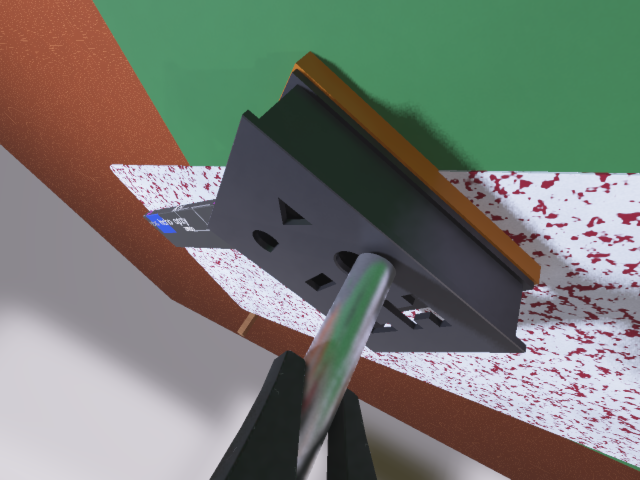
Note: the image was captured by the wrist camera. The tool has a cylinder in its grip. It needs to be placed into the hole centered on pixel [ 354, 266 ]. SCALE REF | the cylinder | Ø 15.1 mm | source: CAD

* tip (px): (376, 266)
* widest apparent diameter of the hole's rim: 44 px
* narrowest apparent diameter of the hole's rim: 22 px
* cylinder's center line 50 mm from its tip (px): (311, 401)
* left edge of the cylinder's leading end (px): (357, 257)
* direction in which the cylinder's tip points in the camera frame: [0.47, -0.72, 0.51]
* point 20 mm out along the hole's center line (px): (333, 307)
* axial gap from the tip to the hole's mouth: 2.2 mm
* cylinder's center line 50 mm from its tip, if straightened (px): (311, 401)
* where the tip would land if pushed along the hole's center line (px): (378, 262)
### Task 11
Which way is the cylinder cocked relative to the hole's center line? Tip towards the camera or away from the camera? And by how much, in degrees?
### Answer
towards, 0.2°
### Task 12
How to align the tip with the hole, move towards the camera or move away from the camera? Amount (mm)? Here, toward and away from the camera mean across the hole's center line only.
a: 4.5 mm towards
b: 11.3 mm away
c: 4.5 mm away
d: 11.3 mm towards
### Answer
b
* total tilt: 0.2°
